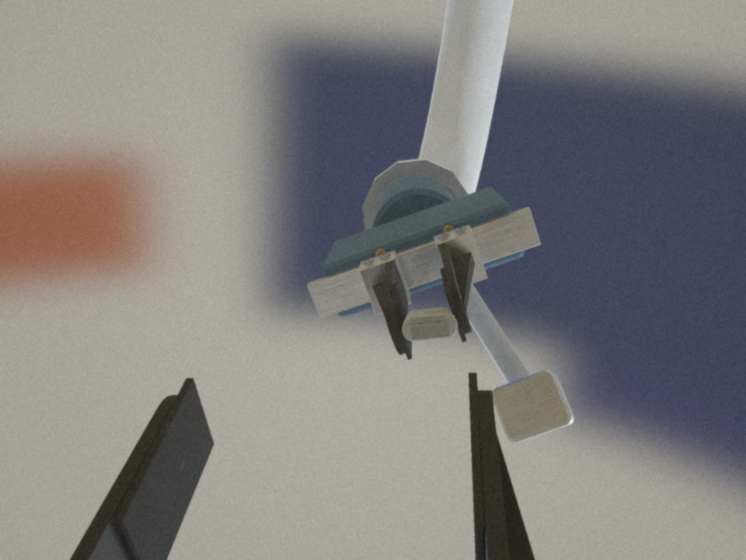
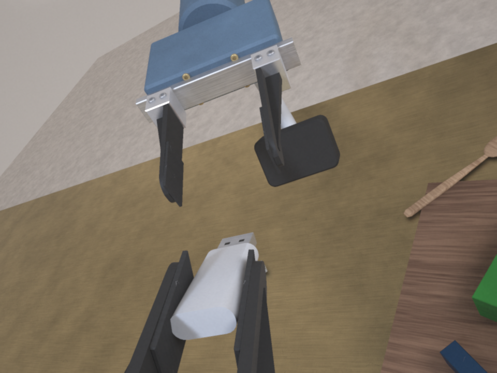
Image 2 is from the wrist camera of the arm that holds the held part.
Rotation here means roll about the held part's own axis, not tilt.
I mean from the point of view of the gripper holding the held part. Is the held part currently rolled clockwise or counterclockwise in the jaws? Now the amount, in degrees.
13° counterclockwise
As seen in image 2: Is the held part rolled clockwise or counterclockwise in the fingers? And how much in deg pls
13° counterclockwise
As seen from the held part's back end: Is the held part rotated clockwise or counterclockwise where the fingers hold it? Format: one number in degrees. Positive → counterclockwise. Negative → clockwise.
13
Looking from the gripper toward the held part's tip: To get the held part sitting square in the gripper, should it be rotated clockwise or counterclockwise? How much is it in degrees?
13° clockwise
